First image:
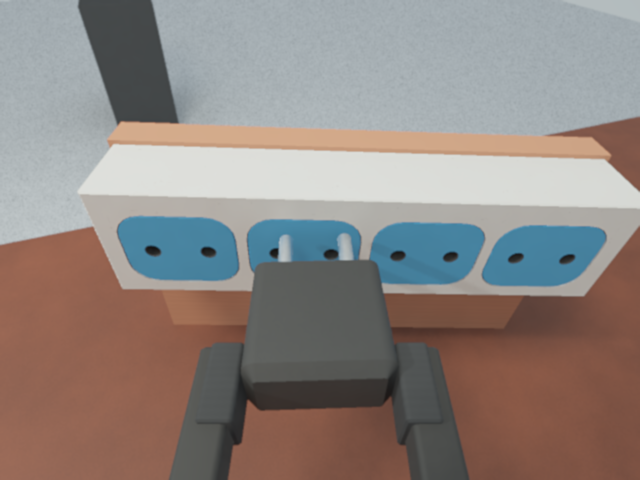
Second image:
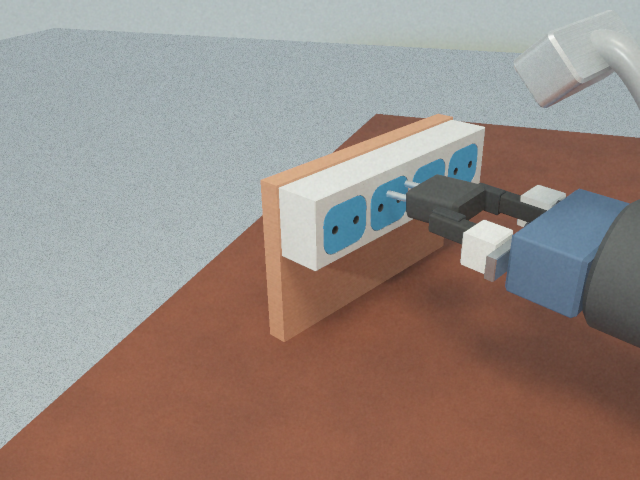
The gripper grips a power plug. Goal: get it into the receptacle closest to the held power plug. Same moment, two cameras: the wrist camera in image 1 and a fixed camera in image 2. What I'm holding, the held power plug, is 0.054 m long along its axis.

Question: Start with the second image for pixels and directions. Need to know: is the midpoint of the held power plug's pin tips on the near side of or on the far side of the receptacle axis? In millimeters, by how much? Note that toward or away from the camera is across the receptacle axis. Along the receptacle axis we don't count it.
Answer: 1.5 mm to the near side

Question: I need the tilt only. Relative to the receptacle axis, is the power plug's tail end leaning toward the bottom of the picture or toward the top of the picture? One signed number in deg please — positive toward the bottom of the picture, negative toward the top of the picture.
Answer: -2.2

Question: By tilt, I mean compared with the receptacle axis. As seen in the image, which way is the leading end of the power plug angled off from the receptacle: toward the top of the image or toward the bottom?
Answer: bottom
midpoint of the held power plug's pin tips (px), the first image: (315, 238)
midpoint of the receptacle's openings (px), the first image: (304, 254)
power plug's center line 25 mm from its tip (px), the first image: (317, 295)
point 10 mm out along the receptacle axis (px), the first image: (303, 275)
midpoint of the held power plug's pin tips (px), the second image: (396, 188)
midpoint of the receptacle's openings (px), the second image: (390, 203)
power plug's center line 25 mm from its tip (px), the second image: (429, 197)
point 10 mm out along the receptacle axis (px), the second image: (402, 207)
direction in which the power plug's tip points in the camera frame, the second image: [-0.73, -0.26, 0.63]
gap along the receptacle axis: 2.4 mm
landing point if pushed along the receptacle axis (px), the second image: (393, 187)
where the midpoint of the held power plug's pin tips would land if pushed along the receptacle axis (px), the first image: (315, 233)

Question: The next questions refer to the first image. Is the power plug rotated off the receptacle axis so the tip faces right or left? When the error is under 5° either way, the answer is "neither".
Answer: neither

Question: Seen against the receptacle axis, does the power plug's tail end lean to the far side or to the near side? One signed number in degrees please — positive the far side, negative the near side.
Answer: -2.0

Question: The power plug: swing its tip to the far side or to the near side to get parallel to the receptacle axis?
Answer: near side
